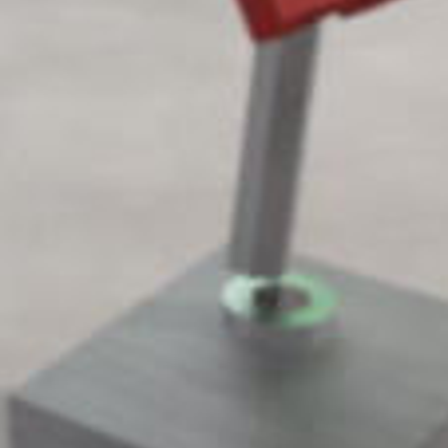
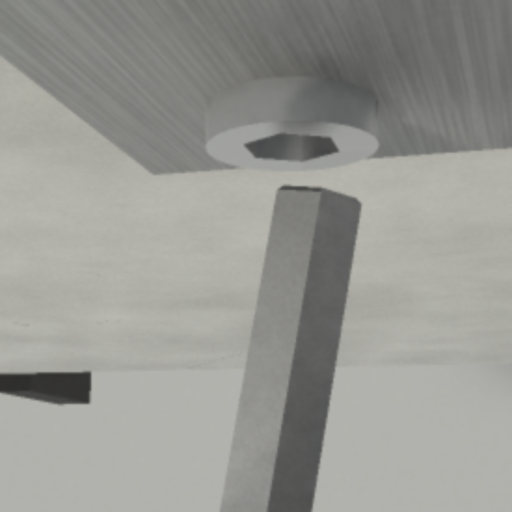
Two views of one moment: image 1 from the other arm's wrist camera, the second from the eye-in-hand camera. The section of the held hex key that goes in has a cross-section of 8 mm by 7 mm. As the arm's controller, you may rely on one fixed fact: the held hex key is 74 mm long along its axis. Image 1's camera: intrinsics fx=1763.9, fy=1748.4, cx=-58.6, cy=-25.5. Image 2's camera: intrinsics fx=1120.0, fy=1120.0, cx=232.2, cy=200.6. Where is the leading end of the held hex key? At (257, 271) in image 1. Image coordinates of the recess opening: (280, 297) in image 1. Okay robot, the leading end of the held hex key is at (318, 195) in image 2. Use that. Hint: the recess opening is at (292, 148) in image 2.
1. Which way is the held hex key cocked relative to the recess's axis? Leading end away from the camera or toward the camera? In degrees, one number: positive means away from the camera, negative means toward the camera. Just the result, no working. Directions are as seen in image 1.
-10
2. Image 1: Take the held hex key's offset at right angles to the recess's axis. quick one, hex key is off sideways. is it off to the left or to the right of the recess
to the left
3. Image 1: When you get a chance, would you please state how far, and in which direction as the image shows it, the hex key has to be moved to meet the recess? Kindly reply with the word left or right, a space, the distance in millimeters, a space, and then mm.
right 3 mm
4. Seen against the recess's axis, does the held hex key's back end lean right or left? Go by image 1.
right
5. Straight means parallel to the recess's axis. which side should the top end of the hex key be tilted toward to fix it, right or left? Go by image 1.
left
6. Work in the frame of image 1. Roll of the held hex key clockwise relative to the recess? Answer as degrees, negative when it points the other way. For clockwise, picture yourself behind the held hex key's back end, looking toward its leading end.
15
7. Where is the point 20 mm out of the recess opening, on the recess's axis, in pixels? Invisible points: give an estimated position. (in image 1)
(287, 151)
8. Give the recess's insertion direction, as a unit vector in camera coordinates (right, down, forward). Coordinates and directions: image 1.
[0.02, 0.95, 0.31]
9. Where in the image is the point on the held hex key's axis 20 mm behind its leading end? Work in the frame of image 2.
(277, 438)
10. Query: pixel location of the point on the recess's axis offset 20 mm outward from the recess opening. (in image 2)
(295, 395)
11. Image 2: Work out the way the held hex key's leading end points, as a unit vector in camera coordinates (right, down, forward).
[0.18, -0.97, 0.19]
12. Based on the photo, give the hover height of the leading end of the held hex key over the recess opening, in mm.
4 mm
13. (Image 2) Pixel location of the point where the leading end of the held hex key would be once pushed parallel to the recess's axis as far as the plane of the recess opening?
(317, 154)
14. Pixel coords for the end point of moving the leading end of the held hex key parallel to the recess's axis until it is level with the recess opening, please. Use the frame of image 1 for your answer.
(256, 297)
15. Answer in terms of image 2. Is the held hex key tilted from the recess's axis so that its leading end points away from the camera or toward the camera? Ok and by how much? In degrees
toward, 2°
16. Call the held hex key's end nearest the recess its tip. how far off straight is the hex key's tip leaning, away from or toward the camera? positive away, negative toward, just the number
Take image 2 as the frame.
-2°
